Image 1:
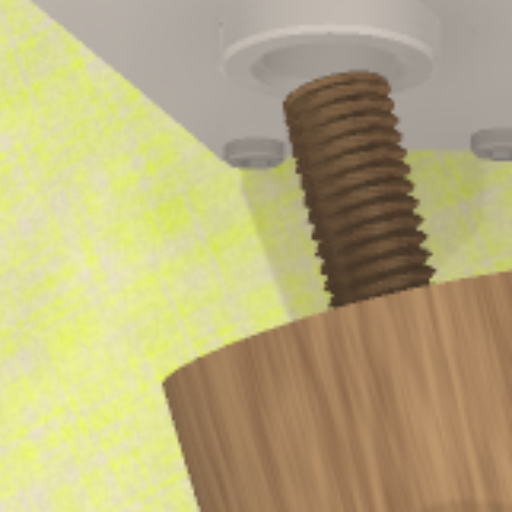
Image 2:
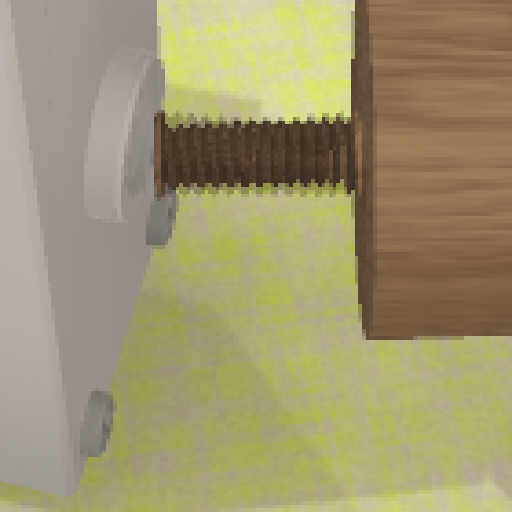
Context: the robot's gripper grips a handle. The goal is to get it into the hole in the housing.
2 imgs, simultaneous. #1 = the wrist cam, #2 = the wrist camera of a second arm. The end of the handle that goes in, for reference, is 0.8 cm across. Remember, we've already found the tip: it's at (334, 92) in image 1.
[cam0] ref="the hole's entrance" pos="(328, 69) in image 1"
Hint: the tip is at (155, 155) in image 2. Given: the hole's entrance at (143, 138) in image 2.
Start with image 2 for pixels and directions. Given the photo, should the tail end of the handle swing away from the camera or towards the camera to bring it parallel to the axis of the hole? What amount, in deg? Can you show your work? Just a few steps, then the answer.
If it were straight, the handle would be seen about 80° from end-on
It's seen about 87° from end-on
Its tail end leans 87 - 80 = 7° away from the camera, so its tip points towards the camera
Final answer: 7° towards
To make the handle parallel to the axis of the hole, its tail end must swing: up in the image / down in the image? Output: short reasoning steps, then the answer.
Tip at (155, 155)
30 mm back along its center line: (501, 153)
If it were straight, that would be at (499, 223)
The difference has a component of 69.9 px up in the image
At about 11.7 px/mm, that's 69.9 / 11.7 = 6.0 mm
Its tail end leans asin(6.0 / 30) = 12° that way, so its tip points down in the image
Final answer: down
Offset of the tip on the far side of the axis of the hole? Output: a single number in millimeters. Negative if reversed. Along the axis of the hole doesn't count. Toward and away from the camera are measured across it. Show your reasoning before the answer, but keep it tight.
Image 2: tip at (155, 155), hole at (143, 138)
Image 1: tip at (334, 92), hole at (328, 69)
Let g be the gap along the axis, d the offset away from image 2's camera, and s the offset downward in image 2
s ≈ 1.2 mm
In image 2 it looks 1.3 mm out along the axis: 0.98 g + 0.18 d = 1.3
In image 1 it looks 0.5 mm across the axis (right is positive): 0.71 d - 0.7 s = 0.5
Solving: g = 1.0 mm, d = 1.9 mm
Final answer: 1.9
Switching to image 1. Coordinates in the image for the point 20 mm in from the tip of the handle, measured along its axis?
(398, 356)
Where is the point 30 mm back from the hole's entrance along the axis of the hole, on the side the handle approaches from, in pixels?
(326, 496)
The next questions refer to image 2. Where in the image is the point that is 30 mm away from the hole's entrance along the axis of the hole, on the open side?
(490, 206)
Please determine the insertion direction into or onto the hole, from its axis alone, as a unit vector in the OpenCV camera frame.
[-0.96, -0.17, 0.24]
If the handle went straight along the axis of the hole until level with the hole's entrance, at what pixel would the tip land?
(144, 153)
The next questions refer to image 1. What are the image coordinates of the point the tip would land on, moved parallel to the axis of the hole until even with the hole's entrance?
(335, 79)
